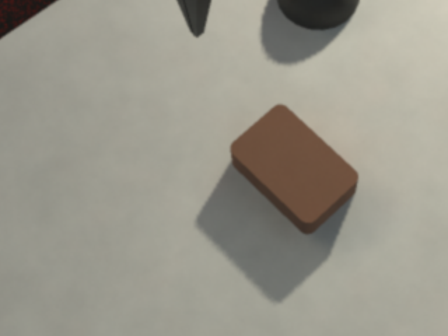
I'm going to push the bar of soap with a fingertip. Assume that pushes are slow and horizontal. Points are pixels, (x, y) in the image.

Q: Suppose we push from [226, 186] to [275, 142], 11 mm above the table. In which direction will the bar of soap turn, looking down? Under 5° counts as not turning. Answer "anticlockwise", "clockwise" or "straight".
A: clockwise
